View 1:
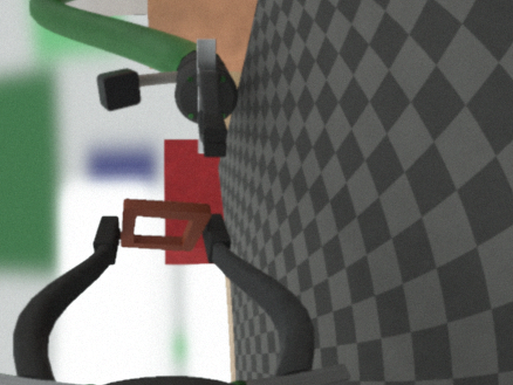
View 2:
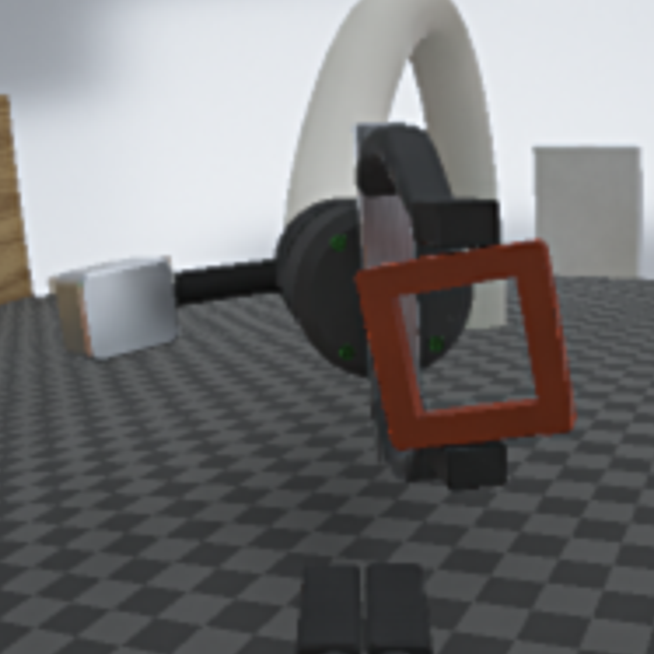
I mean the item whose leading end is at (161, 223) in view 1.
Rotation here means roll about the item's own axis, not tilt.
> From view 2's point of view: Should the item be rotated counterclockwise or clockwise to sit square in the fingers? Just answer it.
Clockwise
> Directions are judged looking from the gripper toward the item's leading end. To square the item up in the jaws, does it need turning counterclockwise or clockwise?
Counterclockwise
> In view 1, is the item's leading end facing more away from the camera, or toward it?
Away
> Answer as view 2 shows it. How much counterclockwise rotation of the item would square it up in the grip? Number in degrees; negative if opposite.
-9
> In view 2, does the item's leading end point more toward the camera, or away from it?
Toward
